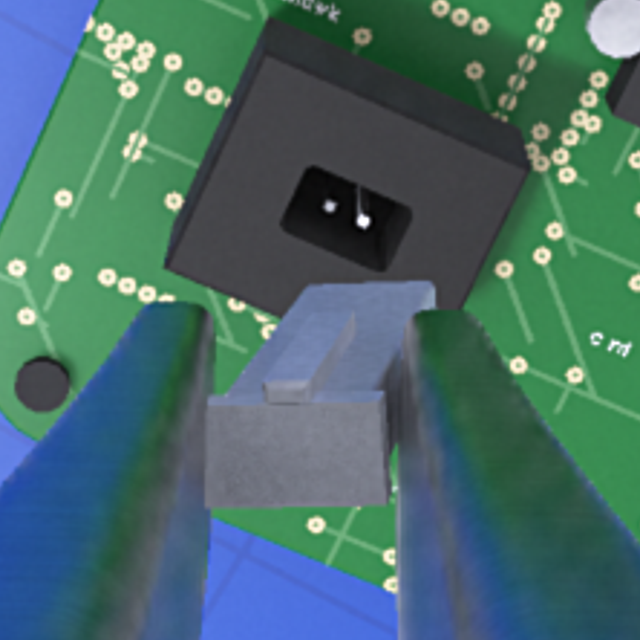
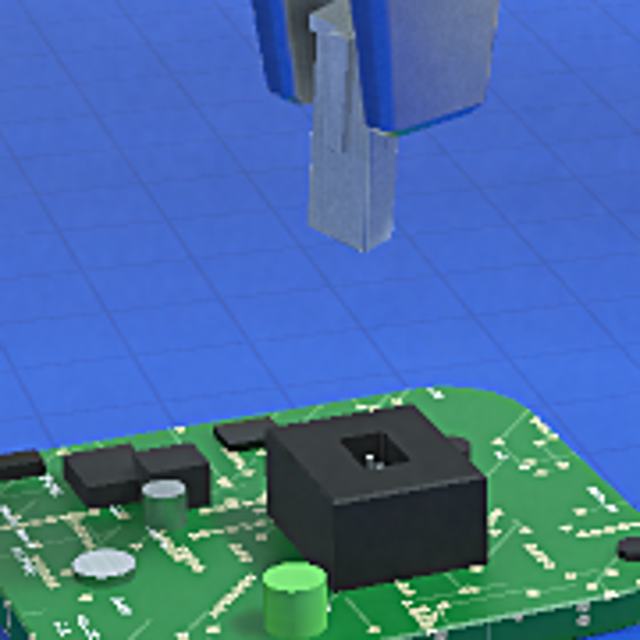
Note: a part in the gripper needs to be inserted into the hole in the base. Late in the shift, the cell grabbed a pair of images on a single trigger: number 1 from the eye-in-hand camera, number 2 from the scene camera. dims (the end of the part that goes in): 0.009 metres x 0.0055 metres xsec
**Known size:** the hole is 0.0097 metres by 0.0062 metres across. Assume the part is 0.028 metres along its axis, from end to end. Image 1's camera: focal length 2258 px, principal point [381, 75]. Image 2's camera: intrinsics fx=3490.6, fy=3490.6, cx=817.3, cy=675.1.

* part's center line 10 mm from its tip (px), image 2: [353, 159]
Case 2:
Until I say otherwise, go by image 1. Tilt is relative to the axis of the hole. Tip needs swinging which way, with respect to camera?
Toward the camera.
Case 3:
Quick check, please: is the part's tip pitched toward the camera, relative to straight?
No
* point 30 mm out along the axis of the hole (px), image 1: [348, 354]
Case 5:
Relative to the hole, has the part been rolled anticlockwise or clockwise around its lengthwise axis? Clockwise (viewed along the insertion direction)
anticlockwise
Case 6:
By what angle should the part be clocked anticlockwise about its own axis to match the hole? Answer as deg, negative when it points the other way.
-29.5
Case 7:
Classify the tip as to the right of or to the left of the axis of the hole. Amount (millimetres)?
right, 2 mm
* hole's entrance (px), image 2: [374, 450]
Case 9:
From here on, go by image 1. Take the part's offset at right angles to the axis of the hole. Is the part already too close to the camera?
Yes
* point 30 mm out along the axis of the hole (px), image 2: [370, 221]
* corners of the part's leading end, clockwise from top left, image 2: [305, 226], [334, 209], [393, 238], [363, 255]
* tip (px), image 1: [372, 321]
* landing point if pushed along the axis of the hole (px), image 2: [354, 451]
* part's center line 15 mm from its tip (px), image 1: [332, 386]
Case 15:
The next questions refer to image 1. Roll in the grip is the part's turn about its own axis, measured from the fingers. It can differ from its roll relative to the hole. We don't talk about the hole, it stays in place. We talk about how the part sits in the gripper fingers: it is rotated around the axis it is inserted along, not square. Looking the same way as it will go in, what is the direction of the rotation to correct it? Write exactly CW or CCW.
CW
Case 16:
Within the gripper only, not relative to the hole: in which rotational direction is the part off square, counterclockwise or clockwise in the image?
Counterclockwise
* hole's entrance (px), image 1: [346, 219]
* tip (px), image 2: [349, 232]
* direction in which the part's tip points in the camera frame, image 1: [0.16, -0.16, 0.97]
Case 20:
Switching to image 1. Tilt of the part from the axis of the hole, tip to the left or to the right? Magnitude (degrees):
right, 10.1 degrees
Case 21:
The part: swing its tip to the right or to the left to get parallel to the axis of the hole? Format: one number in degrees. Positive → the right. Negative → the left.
-10.1
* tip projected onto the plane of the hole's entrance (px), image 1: [366, 196]
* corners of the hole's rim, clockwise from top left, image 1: [308, 162], [417, 210], [384, 276], [276, 229]
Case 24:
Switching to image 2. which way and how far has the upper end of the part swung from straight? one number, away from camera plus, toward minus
-10.5°
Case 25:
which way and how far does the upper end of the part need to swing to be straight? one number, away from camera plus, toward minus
+10.5°
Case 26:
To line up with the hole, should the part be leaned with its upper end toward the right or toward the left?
Its upper end should be leaned toward the left.
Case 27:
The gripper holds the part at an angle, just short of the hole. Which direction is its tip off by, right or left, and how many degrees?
Left, 4.1 degrees
